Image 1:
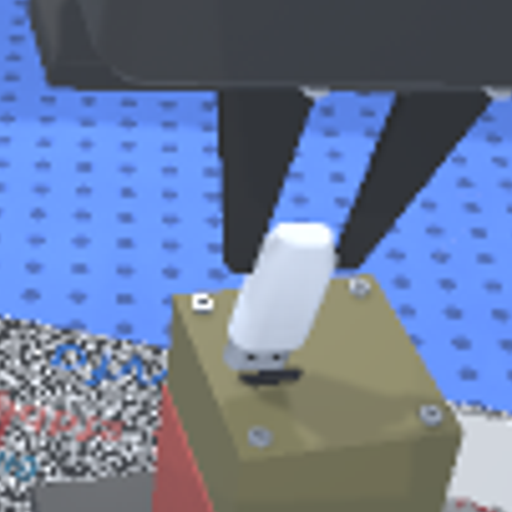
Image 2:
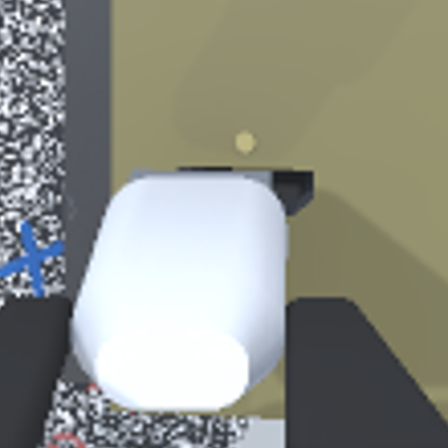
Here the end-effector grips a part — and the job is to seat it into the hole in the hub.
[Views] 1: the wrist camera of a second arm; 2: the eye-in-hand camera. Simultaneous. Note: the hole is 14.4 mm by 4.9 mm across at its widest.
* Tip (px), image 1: (255, 363)
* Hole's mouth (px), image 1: (272, 377)
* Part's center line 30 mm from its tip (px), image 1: (292, 264)
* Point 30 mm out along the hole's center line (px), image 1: (288, 267)
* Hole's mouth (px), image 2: (245, 191)
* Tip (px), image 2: (201, 190)
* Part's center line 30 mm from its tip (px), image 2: (180, 320)
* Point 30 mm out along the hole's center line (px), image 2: (196, 266)
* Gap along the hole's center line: 4.0 mm
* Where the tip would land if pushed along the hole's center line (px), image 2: (207, 182)
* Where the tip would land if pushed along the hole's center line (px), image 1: (253, 376)
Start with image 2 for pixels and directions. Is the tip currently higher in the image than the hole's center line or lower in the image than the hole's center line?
Higher
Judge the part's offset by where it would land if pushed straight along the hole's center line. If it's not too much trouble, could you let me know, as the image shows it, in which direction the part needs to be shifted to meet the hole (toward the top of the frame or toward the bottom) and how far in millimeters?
Toward the bottom of the frame, 0.9 mm
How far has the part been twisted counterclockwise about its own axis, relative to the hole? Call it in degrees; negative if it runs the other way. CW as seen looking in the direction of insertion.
0.0
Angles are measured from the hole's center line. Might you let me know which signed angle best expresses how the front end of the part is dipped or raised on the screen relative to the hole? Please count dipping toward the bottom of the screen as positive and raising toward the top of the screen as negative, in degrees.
-8.7°
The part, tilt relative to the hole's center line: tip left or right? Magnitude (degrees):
Left, 6.1 degrees
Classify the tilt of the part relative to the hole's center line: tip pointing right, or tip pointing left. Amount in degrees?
Left, 6.1 degrees
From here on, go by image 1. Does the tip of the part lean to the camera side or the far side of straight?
It leans to the far side, by 5.6°.
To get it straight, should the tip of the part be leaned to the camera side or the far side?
Lean it 5.6° to the camera side.
